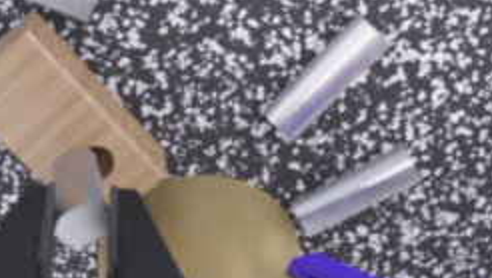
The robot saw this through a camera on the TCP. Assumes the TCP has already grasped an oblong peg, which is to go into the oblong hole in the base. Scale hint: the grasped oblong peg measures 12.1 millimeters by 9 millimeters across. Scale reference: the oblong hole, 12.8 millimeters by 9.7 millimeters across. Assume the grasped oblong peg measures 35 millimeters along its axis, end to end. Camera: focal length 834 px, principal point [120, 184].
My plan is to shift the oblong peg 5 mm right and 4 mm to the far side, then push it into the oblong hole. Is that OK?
Not yet. Swing the oblong peg's tail end 6° left and 6° to the far side, pivoting on its tip. Turn it 13° counterclockwise, as seen from its tail end. Then make that move, and guide it straight in.

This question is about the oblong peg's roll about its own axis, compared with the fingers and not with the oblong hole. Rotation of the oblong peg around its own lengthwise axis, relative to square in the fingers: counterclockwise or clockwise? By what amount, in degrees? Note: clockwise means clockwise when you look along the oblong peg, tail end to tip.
counterclockwise, 31°

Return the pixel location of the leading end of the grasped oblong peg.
[73, 165]

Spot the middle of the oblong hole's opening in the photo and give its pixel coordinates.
[91, 166]

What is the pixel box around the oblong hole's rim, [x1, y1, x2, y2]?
[69, 147, 114, 186]

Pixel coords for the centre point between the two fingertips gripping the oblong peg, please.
[82, 205]

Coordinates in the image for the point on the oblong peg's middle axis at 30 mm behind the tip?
[81, 215]

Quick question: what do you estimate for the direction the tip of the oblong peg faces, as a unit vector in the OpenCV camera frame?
[-0.11, -0.39, 0.92]

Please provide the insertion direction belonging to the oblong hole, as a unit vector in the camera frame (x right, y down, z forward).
[0.00, -0.48, 0.88]

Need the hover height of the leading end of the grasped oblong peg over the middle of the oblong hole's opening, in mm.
7 mm

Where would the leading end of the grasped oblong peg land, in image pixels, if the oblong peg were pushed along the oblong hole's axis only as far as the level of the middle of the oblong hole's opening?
[75, 152]

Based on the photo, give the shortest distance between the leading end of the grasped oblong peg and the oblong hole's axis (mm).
6 mm
